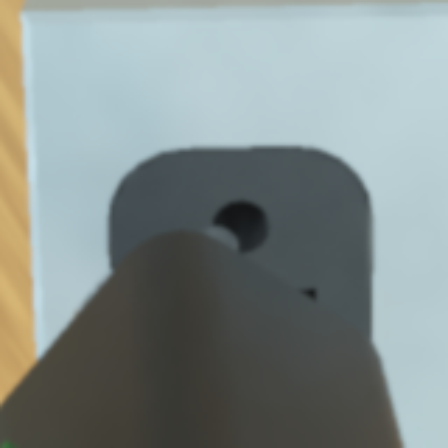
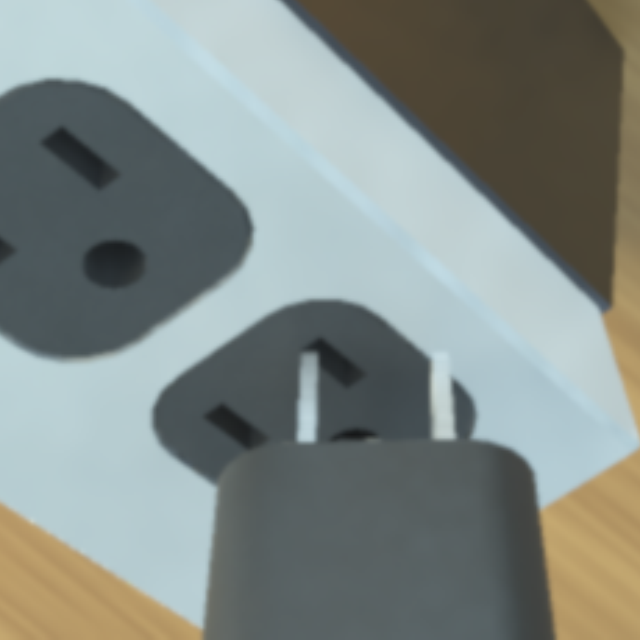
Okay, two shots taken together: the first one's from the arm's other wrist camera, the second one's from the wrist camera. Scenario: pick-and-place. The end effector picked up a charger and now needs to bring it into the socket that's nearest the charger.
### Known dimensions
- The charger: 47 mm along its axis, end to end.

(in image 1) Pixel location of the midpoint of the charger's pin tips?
(177, 286)
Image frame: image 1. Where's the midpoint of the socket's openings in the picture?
(241, 278)
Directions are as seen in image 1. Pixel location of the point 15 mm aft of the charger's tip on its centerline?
(184, 389)
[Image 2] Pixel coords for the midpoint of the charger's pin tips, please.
(374, 410)
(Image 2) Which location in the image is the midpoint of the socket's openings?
(317, 420)
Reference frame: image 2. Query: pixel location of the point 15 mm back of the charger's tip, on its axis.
(376, 540)
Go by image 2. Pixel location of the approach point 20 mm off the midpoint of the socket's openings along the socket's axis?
(332, 597)
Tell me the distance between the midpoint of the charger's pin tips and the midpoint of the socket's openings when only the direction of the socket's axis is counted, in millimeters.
2
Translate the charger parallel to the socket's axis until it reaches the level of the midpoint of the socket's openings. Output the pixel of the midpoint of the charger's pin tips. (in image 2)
(372, 392)
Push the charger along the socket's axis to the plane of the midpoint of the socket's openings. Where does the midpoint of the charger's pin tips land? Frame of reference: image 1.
(178, 273)
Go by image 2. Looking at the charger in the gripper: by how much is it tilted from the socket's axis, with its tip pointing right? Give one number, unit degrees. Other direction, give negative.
5
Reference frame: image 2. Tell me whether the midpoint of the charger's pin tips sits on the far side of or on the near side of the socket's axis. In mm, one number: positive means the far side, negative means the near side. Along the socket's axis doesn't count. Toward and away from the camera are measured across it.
-3
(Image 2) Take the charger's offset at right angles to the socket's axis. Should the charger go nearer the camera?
No
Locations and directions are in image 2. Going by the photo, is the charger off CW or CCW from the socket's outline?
It's off 39° CW.
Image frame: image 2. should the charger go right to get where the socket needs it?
no
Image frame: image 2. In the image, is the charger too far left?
No
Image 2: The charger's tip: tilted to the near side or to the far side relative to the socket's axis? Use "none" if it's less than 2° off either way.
none
